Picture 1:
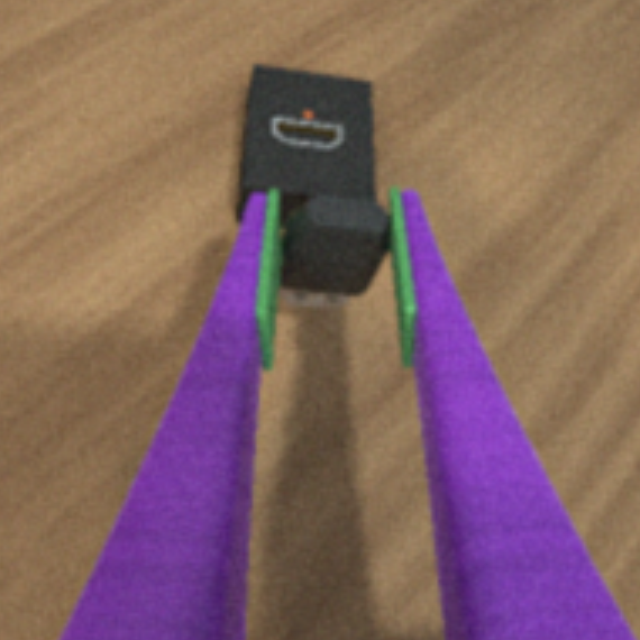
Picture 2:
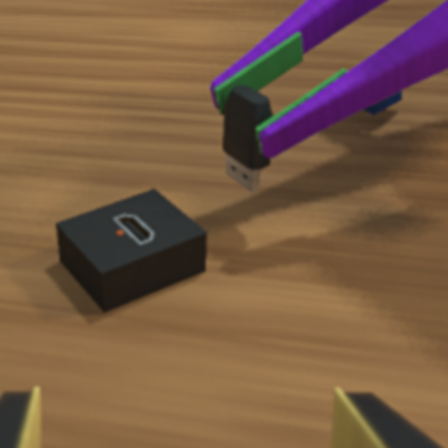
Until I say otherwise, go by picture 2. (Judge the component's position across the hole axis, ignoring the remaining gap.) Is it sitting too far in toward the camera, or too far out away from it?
Too far out away from it
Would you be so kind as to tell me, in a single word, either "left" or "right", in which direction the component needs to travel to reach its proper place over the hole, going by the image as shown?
left
